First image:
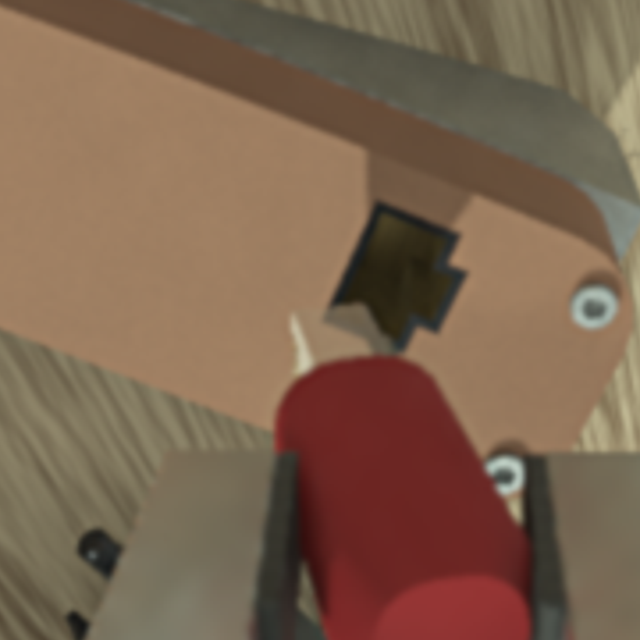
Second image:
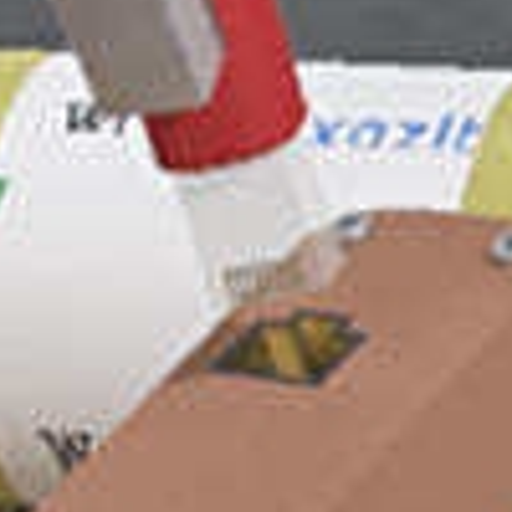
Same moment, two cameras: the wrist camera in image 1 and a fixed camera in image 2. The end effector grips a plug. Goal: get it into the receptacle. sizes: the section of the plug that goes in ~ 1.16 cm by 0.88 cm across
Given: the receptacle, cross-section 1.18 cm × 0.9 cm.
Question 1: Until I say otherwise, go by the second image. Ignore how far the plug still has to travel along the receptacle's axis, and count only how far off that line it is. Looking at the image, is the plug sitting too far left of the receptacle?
No
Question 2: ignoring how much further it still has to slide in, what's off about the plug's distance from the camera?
it's too close
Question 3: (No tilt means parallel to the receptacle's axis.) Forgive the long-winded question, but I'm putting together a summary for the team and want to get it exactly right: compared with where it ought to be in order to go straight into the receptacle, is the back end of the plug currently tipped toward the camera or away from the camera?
Away
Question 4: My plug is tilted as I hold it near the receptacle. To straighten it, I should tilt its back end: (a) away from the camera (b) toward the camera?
b
